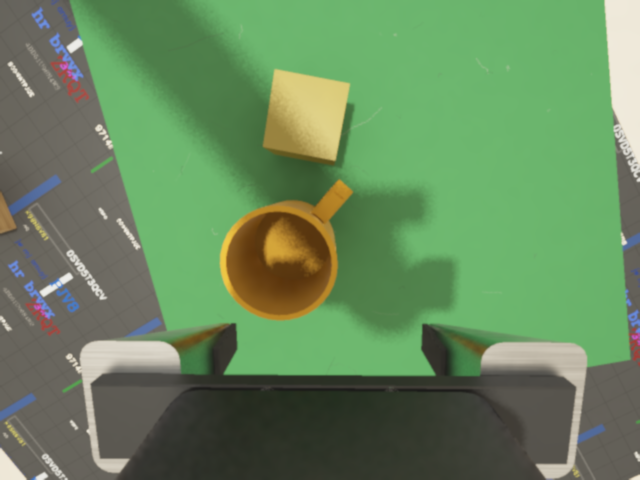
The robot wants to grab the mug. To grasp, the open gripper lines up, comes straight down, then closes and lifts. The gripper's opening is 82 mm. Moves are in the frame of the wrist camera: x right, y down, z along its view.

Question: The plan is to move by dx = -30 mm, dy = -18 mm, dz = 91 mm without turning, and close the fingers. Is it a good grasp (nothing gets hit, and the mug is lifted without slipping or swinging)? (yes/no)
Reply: yes

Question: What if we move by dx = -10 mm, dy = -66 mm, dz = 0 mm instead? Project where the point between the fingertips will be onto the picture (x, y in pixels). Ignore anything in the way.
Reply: [306, 188]

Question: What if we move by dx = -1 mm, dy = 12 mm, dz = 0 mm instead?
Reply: [327, 363]

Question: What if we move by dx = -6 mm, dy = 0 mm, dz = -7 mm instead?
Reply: [314, 341]

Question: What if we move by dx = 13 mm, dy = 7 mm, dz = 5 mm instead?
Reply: [355, 348]
